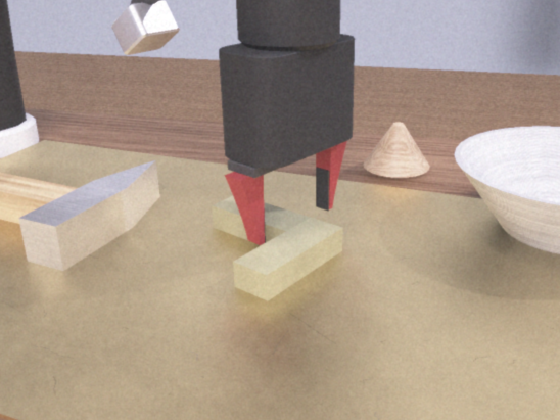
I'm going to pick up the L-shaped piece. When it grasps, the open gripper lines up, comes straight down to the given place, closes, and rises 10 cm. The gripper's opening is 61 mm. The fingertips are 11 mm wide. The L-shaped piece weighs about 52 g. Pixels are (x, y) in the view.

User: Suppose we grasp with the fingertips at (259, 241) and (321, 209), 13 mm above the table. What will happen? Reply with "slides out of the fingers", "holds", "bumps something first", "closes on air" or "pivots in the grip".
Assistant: holds
